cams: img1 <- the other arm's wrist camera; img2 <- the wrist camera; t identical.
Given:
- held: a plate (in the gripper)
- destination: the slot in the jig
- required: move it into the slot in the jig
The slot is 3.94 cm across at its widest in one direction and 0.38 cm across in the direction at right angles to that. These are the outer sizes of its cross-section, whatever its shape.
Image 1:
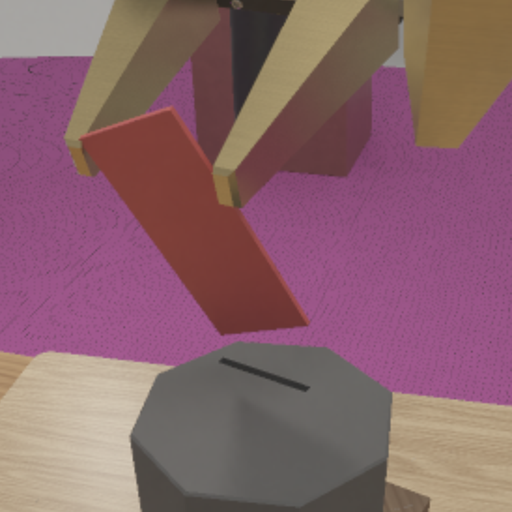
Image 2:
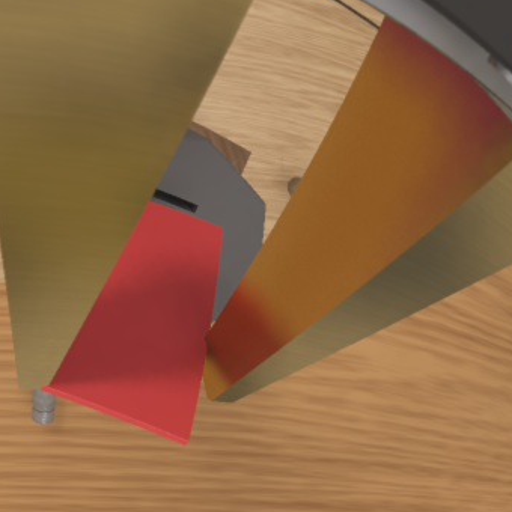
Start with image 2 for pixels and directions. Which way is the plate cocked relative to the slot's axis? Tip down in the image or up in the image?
Up
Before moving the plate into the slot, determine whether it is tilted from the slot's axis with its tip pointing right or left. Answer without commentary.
Right
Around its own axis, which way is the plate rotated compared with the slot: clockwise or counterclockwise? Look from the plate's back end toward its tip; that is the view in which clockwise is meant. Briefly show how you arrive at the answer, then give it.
Across its tip, its midline runs from [119, 193] to [221, 230]
Matched to the slot, that would run from [121, 187] to [218, 236]
So it's rolled about 10° counterclockwise
Answer: Counterclockwise
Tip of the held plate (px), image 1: [264, 329]
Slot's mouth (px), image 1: [263, 374]
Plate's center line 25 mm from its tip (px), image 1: [232, 281]
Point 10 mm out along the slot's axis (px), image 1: [262, 352]
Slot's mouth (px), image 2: [152, 191]
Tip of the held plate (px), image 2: [171, 210]
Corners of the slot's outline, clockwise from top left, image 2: [106, 170], [198, 205], [194, 213], [103, 179]
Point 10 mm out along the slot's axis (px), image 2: [159, 199]
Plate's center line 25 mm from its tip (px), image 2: [162, 248]
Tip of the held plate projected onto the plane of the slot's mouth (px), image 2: [155, 193]
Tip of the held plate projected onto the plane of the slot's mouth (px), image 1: [265, 375]
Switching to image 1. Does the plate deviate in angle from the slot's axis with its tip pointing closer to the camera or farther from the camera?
Farther
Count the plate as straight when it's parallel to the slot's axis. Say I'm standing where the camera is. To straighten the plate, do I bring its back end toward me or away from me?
Away
